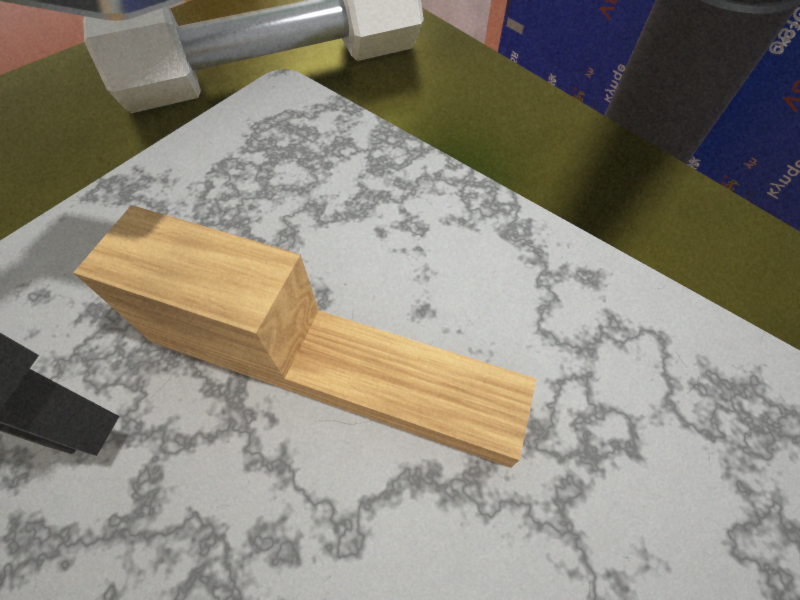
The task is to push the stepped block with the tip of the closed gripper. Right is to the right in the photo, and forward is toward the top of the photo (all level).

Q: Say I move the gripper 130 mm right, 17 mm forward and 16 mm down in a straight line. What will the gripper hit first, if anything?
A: Nothing
